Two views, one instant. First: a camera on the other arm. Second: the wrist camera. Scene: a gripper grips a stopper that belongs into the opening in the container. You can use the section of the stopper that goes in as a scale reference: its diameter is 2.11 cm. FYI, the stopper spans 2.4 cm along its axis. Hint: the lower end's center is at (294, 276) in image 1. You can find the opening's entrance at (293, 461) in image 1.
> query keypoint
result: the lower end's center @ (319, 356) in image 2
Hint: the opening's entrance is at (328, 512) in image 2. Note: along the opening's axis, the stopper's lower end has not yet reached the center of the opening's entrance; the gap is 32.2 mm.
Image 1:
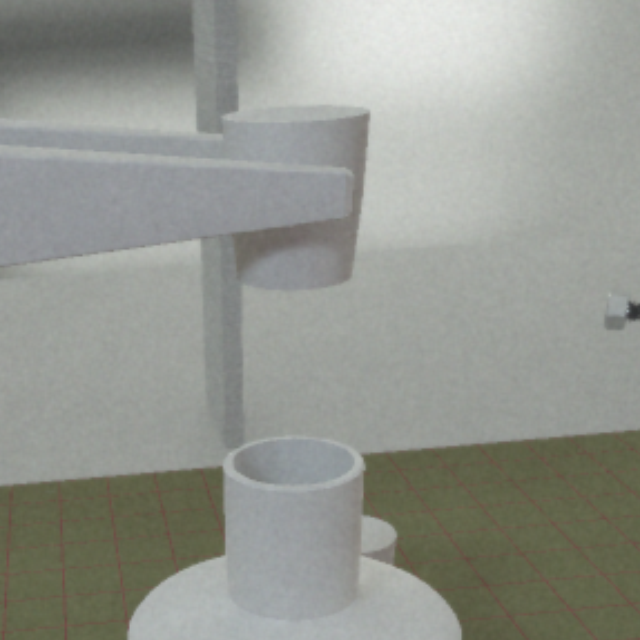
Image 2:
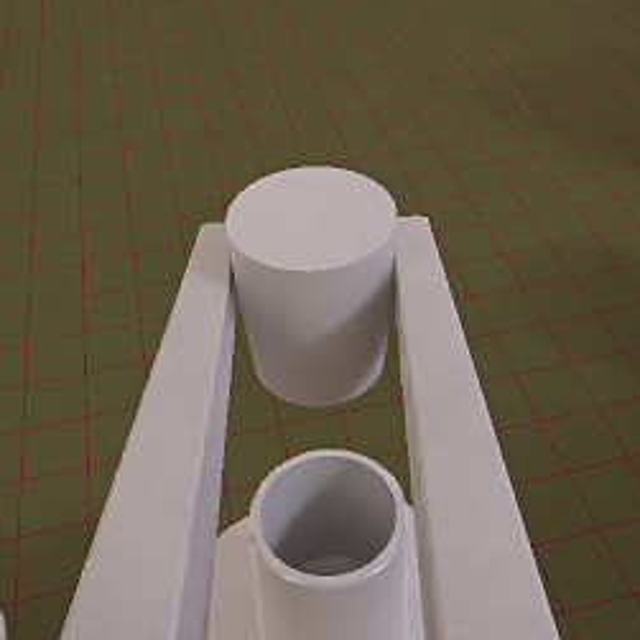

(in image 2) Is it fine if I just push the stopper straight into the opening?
Yes. It's lined up and straight, so slide it straight in.
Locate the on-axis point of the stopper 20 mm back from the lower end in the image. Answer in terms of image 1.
(295, 144)
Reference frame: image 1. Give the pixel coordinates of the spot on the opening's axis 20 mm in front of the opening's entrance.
(293, 350)
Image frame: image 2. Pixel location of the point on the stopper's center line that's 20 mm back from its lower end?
(312, 242)
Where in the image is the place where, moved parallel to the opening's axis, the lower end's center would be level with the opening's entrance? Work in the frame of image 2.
(328, 512)
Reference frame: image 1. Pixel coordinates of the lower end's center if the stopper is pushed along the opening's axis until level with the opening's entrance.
(293, 461)
